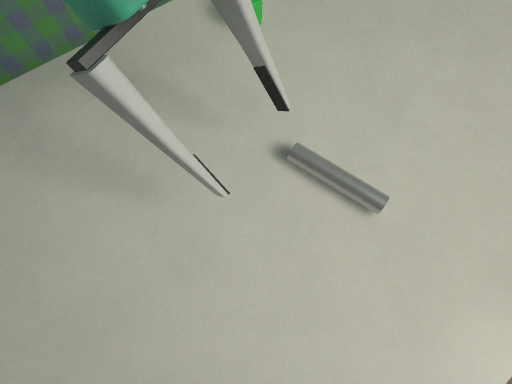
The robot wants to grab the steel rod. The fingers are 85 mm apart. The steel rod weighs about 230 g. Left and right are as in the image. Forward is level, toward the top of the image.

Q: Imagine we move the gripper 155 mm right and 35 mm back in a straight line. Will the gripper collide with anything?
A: No.
